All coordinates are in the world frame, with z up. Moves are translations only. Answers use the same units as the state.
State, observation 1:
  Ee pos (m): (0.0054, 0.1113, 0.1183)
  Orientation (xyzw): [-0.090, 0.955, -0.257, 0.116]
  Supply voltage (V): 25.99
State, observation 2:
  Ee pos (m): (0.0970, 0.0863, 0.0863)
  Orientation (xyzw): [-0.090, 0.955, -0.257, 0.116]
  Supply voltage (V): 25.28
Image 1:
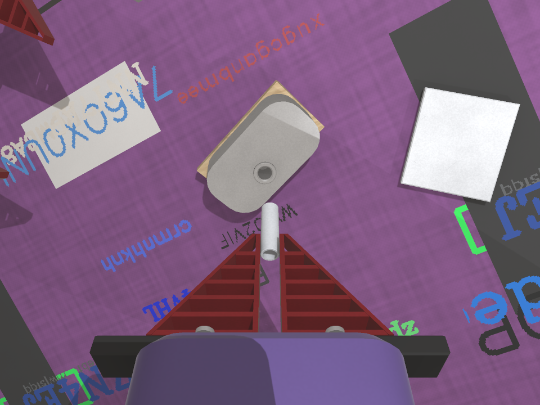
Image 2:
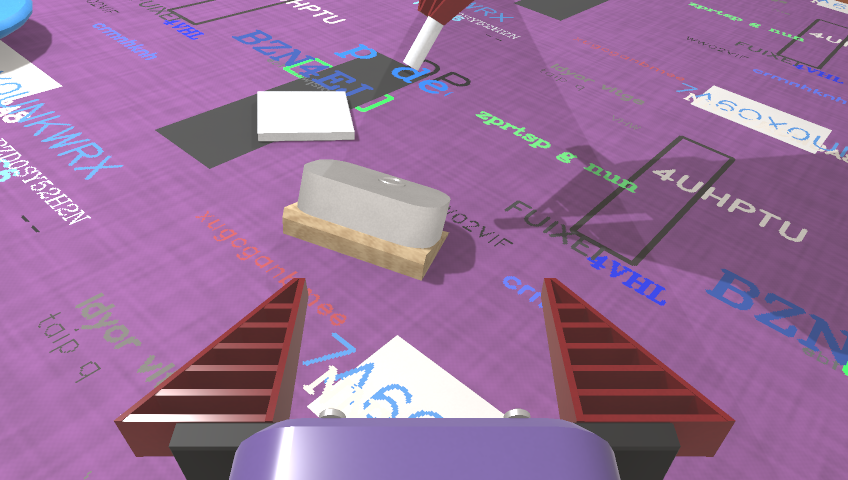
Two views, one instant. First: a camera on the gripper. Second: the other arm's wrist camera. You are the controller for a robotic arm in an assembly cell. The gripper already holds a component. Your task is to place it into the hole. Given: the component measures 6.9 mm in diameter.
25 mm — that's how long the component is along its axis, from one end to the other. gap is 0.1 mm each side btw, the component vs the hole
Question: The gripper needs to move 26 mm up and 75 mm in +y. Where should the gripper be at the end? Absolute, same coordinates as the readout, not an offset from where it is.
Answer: (0.0970, 0.1613, 0.1123)
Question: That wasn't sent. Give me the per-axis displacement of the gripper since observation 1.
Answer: (0.0916, -0.0250, -0.0320)
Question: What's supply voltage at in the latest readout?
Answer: 25.28 V
